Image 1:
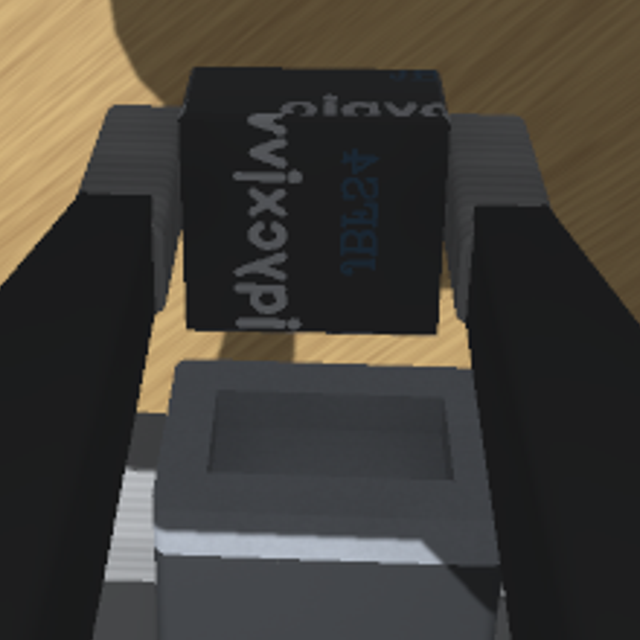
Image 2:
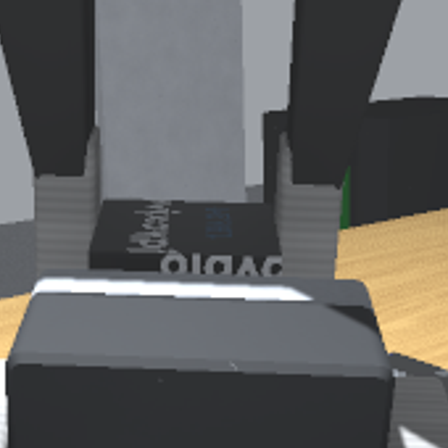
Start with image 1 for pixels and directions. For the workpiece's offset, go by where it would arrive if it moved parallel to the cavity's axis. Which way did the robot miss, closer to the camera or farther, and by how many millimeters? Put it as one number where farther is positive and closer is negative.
-1 mm
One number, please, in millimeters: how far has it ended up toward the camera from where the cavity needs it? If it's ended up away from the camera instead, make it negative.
+1 mm
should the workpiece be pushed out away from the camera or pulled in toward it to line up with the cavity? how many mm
pushed out away from the camera, 1 mm
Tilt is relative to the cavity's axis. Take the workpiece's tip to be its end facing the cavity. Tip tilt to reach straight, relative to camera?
2° away from the camera.
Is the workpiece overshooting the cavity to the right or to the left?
left
